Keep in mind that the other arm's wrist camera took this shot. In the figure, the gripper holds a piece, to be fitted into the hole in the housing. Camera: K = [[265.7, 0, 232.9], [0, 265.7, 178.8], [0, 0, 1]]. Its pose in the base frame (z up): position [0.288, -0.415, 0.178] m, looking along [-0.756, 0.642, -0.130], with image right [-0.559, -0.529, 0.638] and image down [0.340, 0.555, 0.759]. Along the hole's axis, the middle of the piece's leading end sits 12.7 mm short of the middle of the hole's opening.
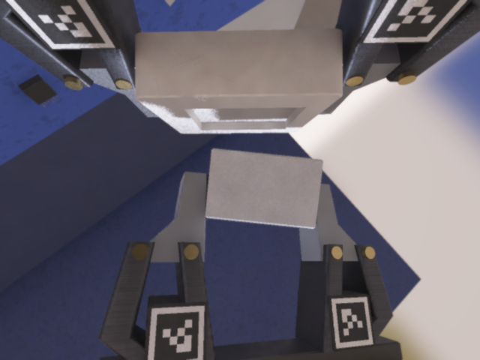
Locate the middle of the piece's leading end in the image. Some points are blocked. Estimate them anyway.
[262, 155]

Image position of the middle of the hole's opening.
[243, 121]

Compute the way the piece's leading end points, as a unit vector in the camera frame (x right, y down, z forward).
[0.10, -0.99, -0.06]

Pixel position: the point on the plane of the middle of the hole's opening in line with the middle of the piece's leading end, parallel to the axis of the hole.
[261, 123]

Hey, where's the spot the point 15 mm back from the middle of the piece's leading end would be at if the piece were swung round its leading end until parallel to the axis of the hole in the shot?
[262, 194]

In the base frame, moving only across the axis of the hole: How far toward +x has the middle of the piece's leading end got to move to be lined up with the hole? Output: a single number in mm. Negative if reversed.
+7.1

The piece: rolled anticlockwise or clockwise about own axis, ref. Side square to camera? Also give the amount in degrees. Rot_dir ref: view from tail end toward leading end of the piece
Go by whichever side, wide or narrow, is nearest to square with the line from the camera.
5° clockwise

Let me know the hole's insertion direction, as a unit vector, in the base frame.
[-0.33, -0.56, -0.76]

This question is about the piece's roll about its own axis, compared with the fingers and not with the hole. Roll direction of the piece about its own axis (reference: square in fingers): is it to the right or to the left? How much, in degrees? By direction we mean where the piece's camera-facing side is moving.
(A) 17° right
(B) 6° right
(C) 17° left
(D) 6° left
C

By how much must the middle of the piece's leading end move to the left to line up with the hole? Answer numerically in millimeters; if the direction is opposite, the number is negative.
+6.9

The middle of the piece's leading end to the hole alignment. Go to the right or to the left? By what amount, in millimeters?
6.9 mm left

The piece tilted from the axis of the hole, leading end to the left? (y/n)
No

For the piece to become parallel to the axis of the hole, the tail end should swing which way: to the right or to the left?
Right

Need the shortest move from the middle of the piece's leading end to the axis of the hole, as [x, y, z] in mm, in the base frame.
[7.1, 1.3, -4.0]

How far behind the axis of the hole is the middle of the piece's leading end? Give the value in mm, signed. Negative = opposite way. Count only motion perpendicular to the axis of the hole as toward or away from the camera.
+4.6

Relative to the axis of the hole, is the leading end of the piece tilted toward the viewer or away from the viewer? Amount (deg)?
2° toward

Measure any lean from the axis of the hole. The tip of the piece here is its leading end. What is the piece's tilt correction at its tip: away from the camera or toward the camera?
The tip needs 2° away from the camera.

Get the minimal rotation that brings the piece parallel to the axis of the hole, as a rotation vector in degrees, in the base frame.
[6, -3, -1]
